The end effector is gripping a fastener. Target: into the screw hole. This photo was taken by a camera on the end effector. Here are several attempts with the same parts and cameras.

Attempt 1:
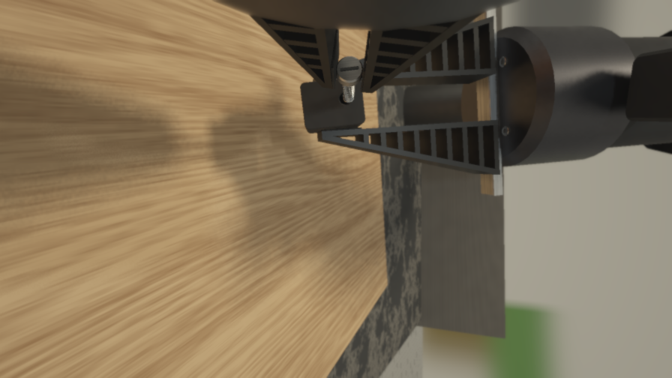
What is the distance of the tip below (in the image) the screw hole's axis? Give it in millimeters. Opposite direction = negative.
-0.2
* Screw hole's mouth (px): (345, 98)

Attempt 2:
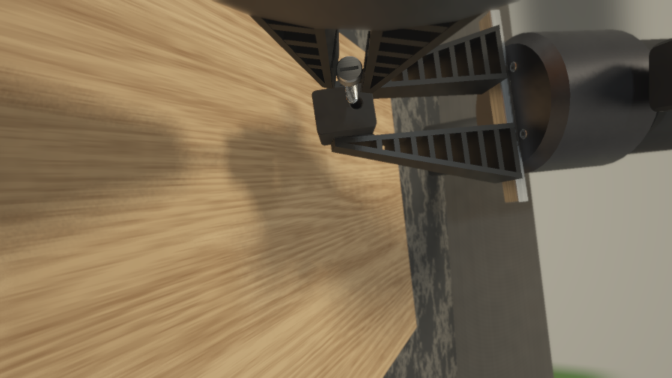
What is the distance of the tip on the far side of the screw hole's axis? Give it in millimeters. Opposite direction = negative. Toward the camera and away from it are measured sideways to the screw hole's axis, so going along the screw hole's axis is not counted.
+0.8
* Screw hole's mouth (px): (356, 103)

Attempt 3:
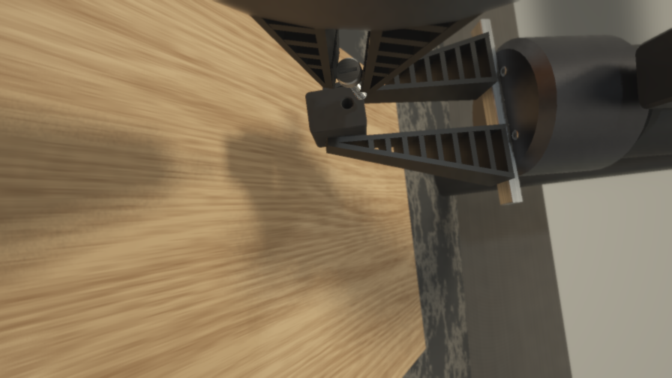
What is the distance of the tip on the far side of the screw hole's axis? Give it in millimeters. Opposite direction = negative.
-0.9
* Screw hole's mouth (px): (347, 103)

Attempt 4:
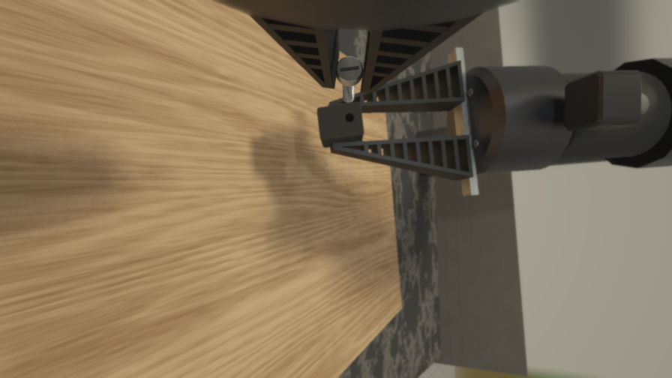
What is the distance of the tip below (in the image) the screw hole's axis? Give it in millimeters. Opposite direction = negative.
+7.4
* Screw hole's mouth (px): (349, 117)
